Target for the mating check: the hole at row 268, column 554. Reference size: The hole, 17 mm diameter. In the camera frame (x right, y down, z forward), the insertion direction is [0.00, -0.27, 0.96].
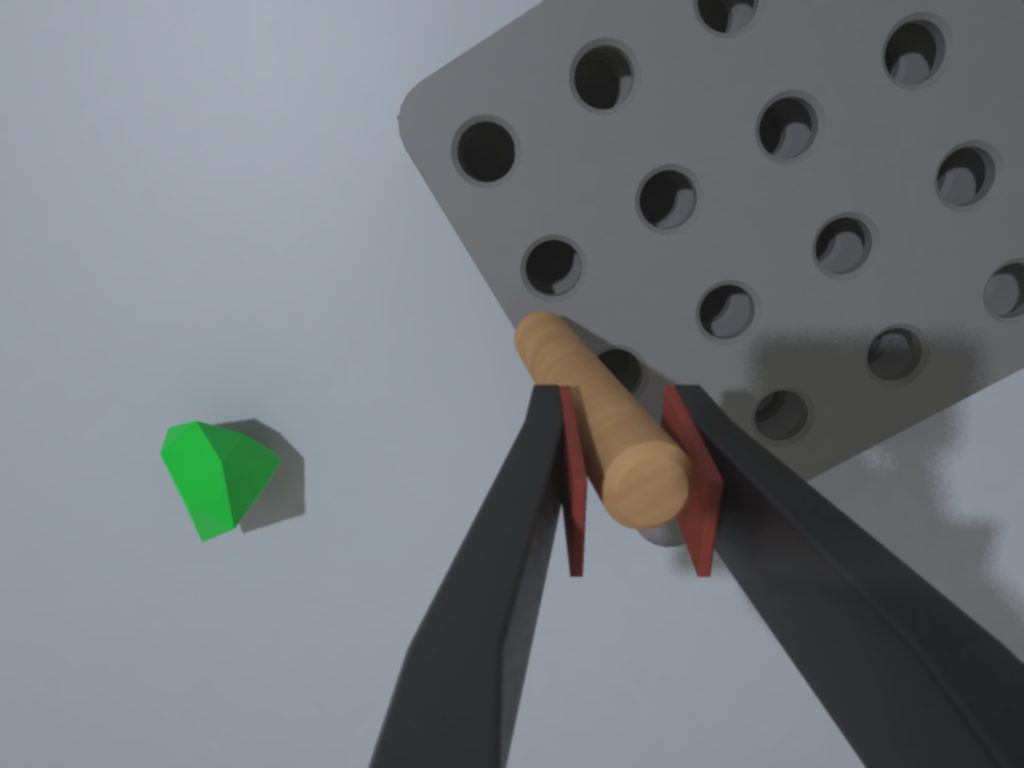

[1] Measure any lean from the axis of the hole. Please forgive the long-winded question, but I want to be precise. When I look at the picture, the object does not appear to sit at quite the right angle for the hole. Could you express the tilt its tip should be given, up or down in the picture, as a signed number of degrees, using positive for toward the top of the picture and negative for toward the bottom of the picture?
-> -3°

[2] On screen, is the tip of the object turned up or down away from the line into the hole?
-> up

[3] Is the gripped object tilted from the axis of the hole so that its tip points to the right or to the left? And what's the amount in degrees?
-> 8° left

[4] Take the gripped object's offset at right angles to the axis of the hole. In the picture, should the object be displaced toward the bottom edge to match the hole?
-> No

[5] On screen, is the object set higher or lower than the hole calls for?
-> lower
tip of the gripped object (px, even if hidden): [540, 336]
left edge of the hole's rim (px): [525, 268]
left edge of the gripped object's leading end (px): [519, 337]
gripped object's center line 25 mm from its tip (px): [557, 360]
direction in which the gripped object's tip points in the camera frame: [-0.15, -0.31, 0.94]
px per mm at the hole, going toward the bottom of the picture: 3.4
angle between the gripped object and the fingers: 10°

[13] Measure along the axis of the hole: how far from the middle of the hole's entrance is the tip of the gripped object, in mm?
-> Hard to tell when looking along the axis: about 0 to 15 mm. A side view would help.
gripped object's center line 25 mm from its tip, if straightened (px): [544, 356]
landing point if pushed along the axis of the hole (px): [538, 329]
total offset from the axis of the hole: 19.0 mm
